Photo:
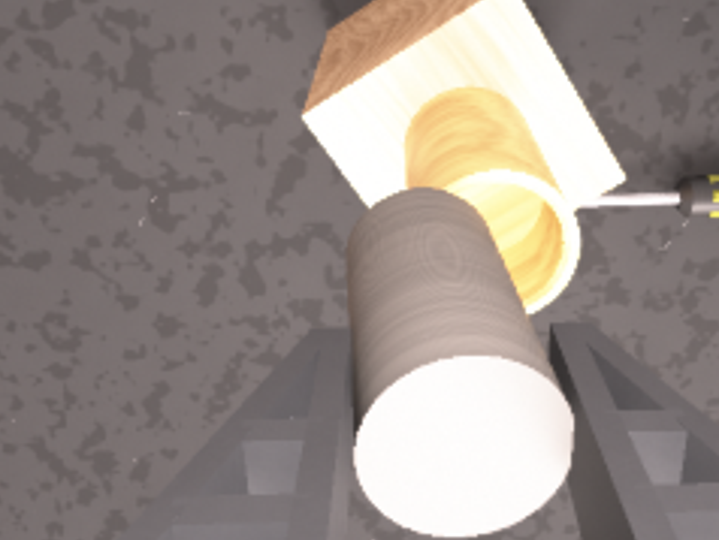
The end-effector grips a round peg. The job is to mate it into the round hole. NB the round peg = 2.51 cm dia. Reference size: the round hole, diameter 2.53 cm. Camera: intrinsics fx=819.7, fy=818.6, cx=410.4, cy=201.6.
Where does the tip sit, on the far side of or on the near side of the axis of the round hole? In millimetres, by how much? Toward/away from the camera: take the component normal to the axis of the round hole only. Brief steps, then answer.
Tip at (420, 256), round hole at (494, 249)
Gap along the axis ≈ 7.2 mm
Pushed straight in, it lands at (418, 237)
Its miss has a component of 25.0 px to the near side
Scale that way ≈ 5.02 px/mm
Offset = 25.0 / 5.02 = 5.0 mm
Answer: Near side, 5.0 mm
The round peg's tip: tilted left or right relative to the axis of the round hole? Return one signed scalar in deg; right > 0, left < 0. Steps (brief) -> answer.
Tip at (420, 256)
30 mm back along its center line: (443, 354)
If it were straight, that would be at (428, 359)
The difference has a component of 15.6 px right
At about 7.4 px/mm, that's 15.6 / 7.4 = 2.1 mm
Its rear end leans asin(2.1 / 30) = 4° that way, so its tip points left
Answer: -4
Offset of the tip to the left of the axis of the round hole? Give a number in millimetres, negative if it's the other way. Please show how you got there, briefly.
Tip at (420, 256), round hole at (494, 249)
Gap along the axis ≈ 7.2 mm
Pushed straight in, it lands at (418, 237)
Its miss has a component of 72.6 px left
Scale that way ≈ 5.64 px/mm
Offset = 72.6 / 5.64 = 12.9 mm
Answer: 12.9
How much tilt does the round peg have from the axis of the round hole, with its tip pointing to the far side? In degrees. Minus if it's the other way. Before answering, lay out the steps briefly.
If it were straight, the round peg would be seen about 28° from end-on
It's seen about 27° from end-on
Its rear end leans 28 - 27 = 1° to the near side, so its tip points to the far side
Answer: 1
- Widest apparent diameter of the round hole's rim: 142 px
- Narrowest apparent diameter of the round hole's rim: 125 px
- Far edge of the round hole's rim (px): (503, 309)
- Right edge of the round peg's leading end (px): (492, 241)
